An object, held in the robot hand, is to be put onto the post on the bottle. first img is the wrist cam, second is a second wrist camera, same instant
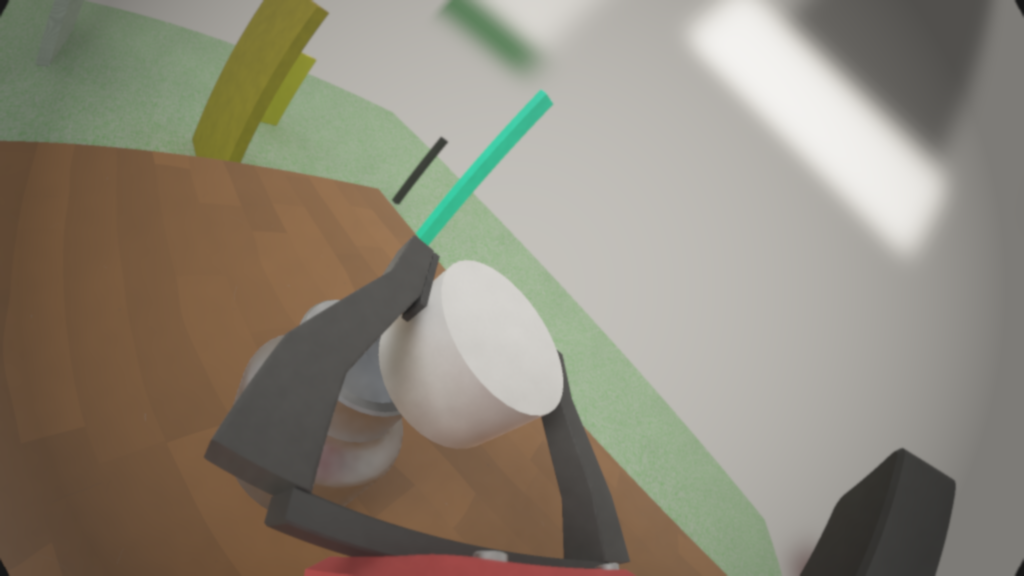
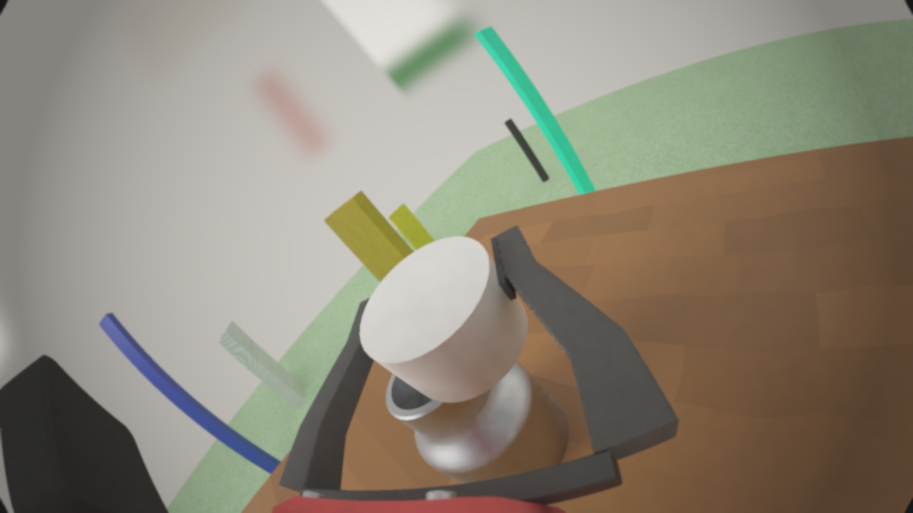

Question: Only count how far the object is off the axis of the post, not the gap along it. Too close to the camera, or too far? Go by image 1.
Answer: Too far.

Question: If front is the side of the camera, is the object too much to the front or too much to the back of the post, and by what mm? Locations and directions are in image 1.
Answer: Too much to the back, 10.6 mm.

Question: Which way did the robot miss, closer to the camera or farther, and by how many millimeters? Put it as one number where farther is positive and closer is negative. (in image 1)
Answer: +10.6 mm

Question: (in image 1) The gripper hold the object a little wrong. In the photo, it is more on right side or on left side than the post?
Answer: Right side

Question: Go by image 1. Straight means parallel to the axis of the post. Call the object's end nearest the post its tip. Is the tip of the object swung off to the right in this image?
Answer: No.

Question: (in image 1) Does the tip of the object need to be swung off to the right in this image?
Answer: Yes.

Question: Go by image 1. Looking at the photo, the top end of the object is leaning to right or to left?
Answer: right

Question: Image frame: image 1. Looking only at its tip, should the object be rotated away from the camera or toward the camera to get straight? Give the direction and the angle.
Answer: Toward the camera, 7°

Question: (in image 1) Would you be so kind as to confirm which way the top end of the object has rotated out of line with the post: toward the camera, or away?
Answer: Toward
